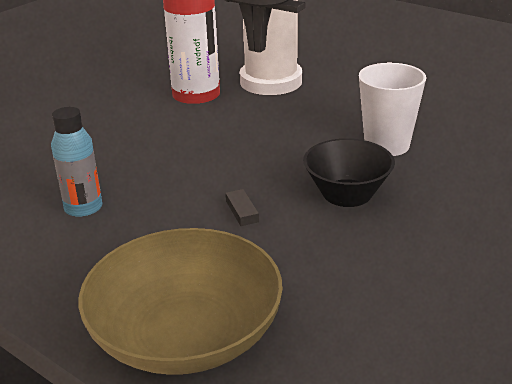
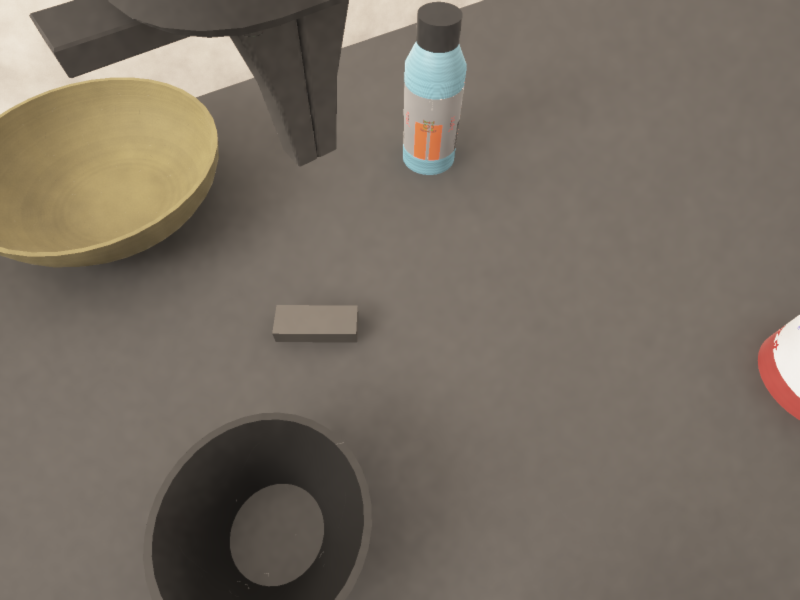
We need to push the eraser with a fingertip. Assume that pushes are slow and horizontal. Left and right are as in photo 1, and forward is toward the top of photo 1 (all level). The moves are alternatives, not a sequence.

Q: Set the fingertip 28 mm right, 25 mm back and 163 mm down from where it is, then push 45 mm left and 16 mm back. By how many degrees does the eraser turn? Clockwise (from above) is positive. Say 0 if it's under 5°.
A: 32

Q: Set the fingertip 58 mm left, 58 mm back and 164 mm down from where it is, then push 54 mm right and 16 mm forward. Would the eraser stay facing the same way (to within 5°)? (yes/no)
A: no

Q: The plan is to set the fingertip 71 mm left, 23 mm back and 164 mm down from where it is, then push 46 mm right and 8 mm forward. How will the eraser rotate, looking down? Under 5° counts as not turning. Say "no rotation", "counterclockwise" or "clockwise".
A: clockwise

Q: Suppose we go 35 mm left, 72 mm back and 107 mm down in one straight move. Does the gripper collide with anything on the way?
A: No.

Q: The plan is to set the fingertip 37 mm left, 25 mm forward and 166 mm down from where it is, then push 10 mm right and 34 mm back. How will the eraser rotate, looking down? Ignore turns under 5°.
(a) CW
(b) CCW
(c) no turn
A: c

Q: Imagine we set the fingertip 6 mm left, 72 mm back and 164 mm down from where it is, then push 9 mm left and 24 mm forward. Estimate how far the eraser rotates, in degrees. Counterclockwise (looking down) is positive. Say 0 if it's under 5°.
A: 0

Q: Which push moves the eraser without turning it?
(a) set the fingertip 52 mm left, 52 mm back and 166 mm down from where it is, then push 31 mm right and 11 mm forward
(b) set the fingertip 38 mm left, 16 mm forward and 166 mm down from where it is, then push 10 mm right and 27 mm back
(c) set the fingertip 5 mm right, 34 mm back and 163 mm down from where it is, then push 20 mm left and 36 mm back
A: (b)

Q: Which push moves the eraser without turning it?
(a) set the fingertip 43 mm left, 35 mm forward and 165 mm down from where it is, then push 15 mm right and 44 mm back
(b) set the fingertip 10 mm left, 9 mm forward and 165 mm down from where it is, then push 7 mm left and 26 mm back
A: (a)

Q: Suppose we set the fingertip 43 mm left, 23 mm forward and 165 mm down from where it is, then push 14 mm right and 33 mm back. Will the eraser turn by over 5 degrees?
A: No

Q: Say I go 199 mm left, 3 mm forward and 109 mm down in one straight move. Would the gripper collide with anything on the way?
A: Yes.
